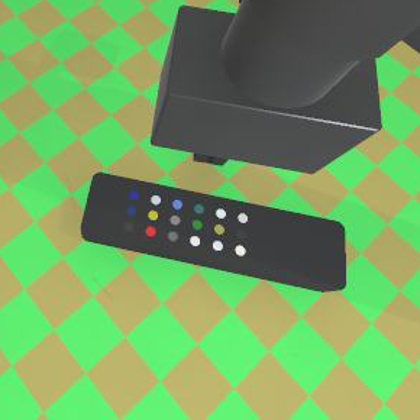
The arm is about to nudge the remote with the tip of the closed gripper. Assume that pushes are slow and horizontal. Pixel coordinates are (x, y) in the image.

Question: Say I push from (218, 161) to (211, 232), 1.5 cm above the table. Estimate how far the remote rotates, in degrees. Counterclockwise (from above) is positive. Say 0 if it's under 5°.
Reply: 0
